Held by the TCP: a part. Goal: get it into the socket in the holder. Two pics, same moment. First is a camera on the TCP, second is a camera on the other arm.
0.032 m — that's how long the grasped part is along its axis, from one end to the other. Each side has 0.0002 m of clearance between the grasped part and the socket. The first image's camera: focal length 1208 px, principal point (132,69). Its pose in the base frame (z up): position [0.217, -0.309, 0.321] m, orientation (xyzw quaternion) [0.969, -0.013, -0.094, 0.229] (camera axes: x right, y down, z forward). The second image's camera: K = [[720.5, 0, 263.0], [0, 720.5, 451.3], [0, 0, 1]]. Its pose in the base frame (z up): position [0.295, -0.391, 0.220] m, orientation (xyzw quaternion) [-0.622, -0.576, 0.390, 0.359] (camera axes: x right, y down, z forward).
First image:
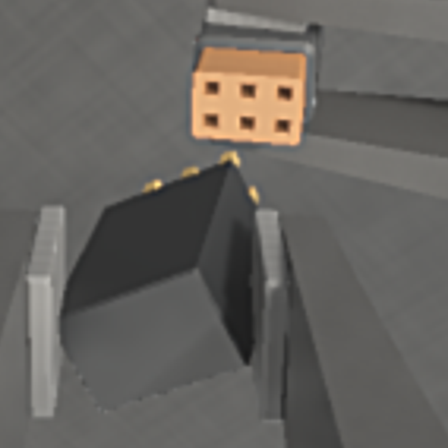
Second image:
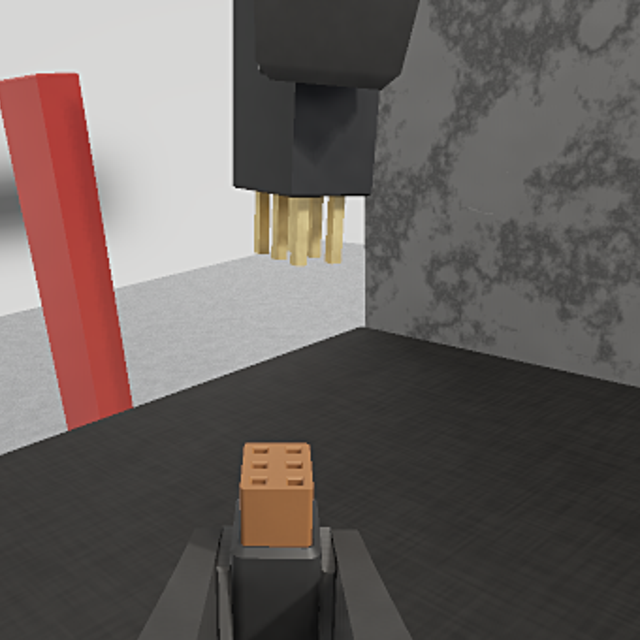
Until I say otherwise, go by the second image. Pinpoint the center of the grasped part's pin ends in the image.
(296,257)

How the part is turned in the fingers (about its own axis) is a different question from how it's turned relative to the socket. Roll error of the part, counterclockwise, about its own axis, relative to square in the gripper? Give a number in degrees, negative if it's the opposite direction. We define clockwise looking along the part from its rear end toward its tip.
28

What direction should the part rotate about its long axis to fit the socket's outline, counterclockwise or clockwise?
Clockwise

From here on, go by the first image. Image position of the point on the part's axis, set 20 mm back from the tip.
(170,277)

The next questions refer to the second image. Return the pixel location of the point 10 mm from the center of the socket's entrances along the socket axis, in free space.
(277,401)

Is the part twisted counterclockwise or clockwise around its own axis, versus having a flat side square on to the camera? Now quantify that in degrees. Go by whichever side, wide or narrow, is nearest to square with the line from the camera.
30 degrees counterclockwise

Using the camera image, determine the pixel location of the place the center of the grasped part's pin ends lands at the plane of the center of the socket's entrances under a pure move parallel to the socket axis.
(292,458)

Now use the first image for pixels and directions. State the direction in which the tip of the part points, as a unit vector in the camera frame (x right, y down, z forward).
[0.22, -0.36, 0.91]

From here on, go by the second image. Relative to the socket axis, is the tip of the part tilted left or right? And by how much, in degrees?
1 degree left

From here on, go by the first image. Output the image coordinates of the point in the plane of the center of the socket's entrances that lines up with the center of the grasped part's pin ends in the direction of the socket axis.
(231,92)

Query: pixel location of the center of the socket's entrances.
(246,108)

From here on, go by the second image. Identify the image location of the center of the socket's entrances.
(276,464)

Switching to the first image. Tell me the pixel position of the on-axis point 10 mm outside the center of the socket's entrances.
(238,138)

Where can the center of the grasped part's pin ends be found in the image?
(202,190)

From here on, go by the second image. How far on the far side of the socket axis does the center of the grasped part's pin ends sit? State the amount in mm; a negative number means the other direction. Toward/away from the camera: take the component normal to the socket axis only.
2.2

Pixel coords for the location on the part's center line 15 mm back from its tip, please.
(300,133)

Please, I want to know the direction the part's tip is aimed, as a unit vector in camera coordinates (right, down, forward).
[-0.02, 0.91, 0.41]

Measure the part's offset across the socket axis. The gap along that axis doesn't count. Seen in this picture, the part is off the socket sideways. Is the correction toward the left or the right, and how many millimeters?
Toward the left, 2.3 mm

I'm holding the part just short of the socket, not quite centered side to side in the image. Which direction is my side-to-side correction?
Leftward.

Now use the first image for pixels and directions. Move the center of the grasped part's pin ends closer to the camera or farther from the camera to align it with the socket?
Farther

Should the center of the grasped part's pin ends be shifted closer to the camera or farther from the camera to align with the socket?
Farther
